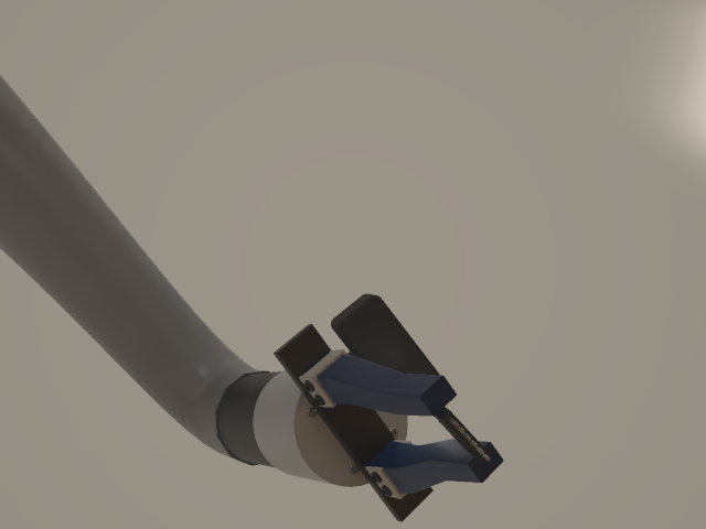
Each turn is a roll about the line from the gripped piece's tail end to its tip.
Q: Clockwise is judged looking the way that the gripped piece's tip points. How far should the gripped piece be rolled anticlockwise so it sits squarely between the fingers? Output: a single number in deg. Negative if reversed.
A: 7

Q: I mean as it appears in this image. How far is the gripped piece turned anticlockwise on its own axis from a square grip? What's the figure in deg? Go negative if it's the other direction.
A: 7

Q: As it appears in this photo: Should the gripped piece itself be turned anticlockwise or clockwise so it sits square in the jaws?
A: Clockwise

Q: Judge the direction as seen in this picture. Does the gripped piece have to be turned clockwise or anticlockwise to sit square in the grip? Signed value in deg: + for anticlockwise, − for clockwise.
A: -7
